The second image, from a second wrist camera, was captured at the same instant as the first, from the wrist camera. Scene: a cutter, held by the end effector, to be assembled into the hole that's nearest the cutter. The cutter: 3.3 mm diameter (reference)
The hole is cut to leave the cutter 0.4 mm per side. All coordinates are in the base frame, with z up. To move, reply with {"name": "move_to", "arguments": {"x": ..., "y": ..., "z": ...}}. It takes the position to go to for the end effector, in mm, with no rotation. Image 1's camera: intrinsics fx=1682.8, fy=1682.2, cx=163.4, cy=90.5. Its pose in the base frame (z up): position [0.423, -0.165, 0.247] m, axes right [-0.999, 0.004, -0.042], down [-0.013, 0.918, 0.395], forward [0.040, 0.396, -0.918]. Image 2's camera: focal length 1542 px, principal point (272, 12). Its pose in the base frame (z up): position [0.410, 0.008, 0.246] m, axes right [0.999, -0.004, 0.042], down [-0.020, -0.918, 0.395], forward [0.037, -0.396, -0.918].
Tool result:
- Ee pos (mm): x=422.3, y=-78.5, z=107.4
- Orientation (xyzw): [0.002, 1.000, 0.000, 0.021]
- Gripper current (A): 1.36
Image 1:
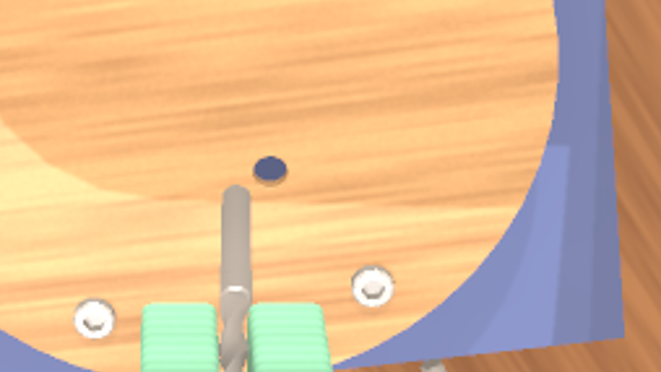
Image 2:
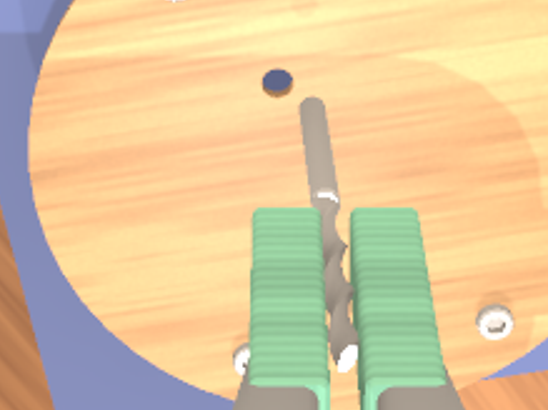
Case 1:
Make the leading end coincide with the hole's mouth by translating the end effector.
{"name": "move_to", "arguments": {"x": 418.4, "y": -78.4, "z": 100.8}}
